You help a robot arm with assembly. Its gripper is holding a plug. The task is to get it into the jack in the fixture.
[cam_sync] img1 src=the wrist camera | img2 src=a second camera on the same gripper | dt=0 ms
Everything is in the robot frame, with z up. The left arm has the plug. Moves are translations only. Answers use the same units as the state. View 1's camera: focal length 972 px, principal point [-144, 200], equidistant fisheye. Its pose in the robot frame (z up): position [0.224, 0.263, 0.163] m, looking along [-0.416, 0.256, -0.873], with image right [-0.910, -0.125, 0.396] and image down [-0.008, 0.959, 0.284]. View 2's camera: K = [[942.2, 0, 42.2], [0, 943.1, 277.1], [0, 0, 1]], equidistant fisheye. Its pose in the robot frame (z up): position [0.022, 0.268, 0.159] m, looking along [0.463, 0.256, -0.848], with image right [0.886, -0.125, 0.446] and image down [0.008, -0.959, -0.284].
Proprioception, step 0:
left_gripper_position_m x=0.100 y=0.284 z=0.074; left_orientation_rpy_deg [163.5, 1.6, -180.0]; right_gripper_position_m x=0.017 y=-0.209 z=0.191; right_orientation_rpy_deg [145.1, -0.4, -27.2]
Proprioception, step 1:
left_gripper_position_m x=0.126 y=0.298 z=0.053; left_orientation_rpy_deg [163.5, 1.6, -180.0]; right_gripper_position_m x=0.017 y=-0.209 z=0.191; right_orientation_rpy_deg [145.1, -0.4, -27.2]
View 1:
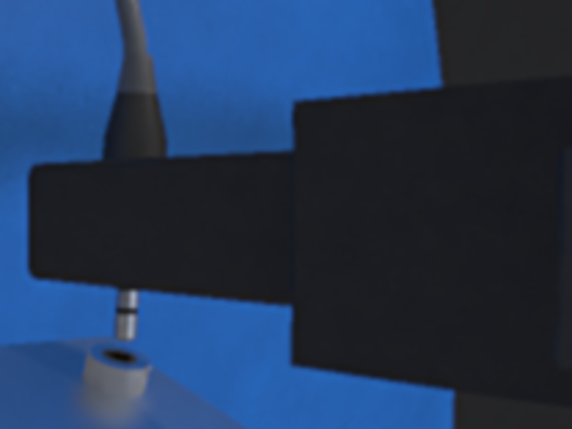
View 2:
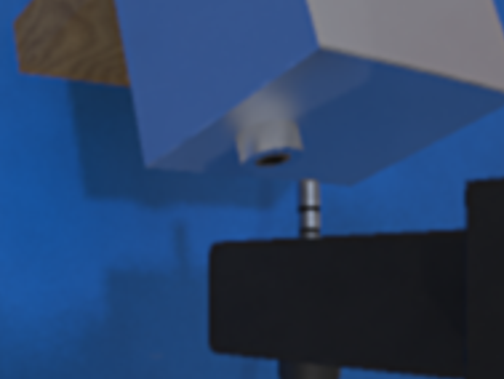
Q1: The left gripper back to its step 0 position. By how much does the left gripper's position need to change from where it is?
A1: x=-0.026 y=-0.014 z=0.021
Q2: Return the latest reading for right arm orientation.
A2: [145.1, -0.4, -27.2]
